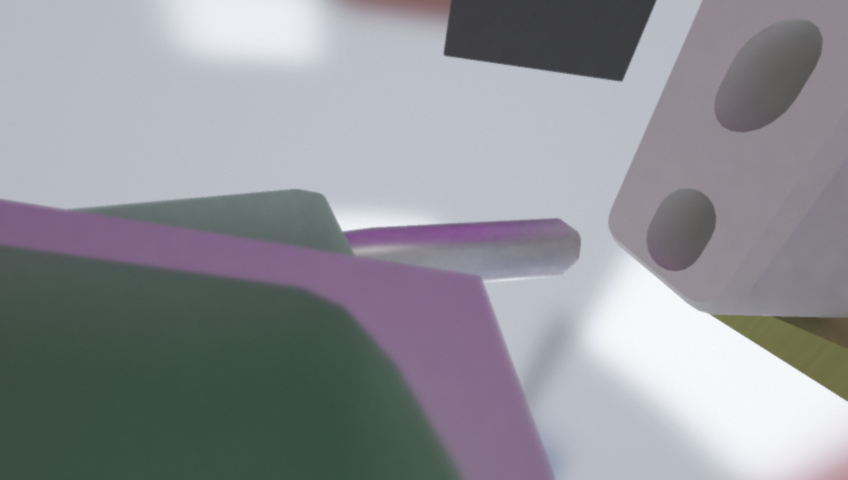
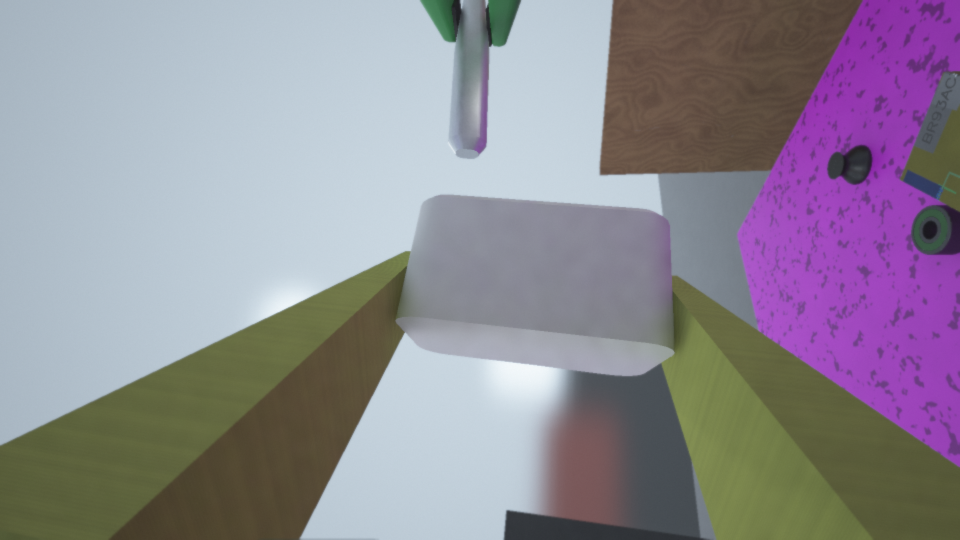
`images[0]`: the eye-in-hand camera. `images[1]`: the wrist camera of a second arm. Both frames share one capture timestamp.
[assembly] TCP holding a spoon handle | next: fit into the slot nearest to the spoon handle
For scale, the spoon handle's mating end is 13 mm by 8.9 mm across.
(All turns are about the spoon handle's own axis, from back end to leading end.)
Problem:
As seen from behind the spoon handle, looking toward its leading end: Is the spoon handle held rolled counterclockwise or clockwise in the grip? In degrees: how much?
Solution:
14 deg counterclockwise
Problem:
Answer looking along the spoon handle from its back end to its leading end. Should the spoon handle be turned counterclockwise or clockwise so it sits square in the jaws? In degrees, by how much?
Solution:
14 deg clockwise
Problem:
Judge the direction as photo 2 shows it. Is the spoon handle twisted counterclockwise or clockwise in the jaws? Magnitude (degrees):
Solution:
14 deg clockwise
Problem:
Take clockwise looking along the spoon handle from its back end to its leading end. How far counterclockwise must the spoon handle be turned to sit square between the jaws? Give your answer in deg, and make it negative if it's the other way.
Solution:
-14
